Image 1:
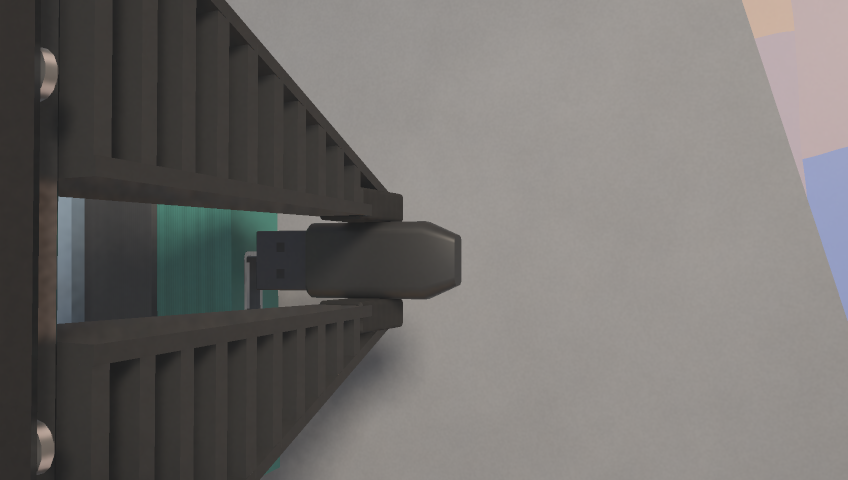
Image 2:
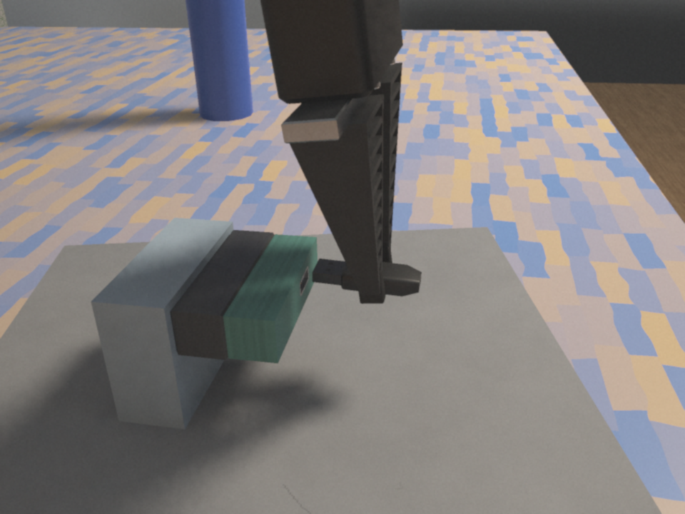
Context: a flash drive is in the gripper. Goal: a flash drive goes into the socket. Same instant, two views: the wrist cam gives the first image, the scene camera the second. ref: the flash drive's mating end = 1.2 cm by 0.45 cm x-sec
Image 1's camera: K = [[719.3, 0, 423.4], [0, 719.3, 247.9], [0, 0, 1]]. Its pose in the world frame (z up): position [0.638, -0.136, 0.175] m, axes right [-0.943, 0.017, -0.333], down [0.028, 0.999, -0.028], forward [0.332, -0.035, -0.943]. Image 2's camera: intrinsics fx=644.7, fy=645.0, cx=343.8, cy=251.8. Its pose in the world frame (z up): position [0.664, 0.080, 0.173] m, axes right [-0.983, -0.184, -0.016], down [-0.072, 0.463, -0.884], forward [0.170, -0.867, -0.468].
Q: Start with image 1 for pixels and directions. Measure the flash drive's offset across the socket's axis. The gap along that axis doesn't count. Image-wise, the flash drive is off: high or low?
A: High
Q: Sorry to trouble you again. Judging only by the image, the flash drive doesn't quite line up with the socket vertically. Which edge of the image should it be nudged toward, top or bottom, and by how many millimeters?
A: Bottom, 5 mm
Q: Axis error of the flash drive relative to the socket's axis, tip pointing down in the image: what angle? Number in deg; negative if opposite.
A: -1
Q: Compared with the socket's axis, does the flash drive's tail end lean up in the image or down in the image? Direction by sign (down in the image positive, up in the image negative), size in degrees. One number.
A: +1
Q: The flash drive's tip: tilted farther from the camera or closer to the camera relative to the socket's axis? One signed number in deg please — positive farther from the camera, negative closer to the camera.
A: -2
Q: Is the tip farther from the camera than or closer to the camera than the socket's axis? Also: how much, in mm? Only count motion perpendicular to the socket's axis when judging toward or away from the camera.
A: closer, 2 mm
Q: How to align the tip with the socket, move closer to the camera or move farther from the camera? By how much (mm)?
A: farther, 2 mm
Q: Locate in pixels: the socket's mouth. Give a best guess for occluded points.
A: [253, 285]
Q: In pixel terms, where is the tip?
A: [261, 260]
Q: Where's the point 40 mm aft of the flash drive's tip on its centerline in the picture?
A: [447, 260]
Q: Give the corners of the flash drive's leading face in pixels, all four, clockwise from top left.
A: [255, 231], [267, 231], [266, 289], [255, 290]
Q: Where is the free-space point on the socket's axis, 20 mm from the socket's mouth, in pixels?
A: [339, 284]
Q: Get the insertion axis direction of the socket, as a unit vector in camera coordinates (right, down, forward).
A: [-0.94, 0.03, 0.33]
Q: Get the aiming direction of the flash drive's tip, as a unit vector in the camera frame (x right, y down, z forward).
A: [-0.95, 0.01, 0.30]
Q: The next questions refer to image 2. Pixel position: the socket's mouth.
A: [304, 280]
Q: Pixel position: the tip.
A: [315, 270]
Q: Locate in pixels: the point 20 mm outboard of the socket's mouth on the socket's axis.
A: [353, 285]
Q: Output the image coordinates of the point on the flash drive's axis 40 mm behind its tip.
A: [414, 281]
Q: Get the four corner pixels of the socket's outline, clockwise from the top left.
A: [307, 267], [308, 278], [300, 294], [300, 283]
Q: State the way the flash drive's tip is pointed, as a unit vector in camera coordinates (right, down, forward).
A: [-0.98, -0.11, 0.17]
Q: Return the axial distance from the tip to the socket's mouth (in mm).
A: 4 mm
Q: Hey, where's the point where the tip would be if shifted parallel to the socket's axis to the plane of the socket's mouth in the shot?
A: [307, 269]
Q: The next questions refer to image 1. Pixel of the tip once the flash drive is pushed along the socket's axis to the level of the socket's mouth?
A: [246, 260]
